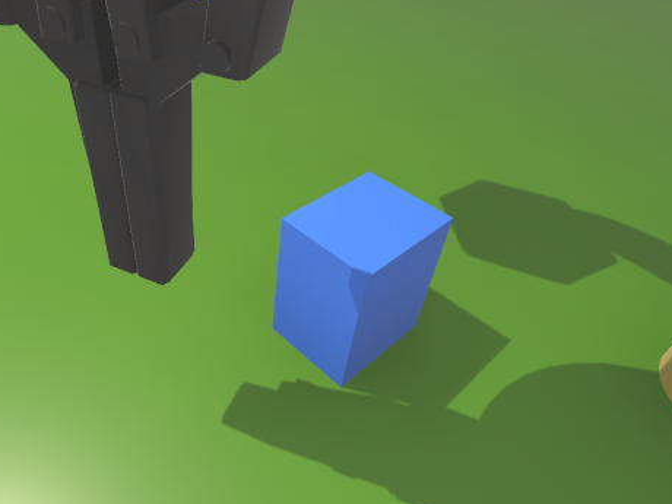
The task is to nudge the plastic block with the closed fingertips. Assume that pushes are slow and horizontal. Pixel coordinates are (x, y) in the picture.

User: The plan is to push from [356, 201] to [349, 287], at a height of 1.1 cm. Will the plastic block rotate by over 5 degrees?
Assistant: No.
